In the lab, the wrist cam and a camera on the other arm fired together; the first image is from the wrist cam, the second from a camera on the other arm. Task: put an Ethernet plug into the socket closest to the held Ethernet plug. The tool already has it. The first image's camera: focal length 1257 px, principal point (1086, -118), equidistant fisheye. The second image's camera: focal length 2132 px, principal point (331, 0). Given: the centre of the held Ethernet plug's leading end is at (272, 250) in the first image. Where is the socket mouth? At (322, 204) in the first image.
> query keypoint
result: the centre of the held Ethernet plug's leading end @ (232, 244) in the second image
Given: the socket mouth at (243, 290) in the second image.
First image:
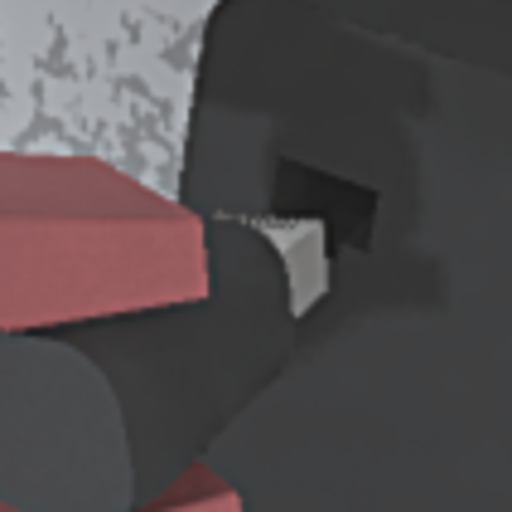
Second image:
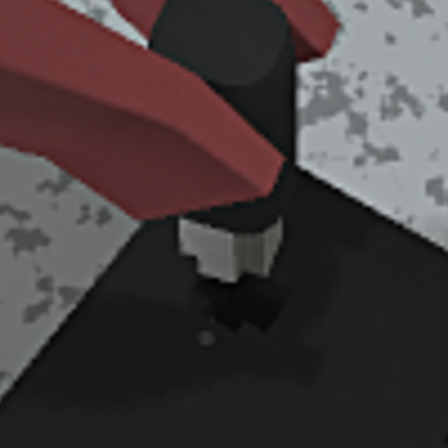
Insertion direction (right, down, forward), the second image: [0.03, 0.57, 0.82]
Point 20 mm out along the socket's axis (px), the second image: (234, 218)

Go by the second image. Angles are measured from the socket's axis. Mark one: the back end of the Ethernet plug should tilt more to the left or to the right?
left

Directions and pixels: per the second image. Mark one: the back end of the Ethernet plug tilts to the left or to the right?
right
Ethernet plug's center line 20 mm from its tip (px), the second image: (226, 159)

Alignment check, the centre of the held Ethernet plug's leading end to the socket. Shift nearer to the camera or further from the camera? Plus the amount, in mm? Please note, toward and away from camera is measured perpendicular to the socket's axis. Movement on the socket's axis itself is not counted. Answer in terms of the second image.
0 mm

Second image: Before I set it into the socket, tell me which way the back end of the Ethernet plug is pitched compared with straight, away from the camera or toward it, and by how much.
Away from the camera by 2°
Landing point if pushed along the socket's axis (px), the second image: (239, 293)
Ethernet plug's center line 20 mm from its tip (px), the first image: (188, 312)
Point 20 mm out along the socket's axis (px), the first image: (252, 265)
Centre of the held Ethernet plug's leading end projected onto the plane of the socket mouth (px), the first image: (319, 209)
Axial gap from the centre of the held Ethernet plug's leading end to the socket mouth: 14 mm
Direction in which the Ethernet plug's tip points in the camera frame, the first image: [-0.24, 0.01, 0.97]

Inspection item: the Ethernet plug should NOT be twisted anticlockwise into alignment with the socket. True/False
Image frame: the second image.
True

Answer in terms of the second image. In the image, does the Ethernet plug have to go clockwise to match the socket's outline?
Yes.
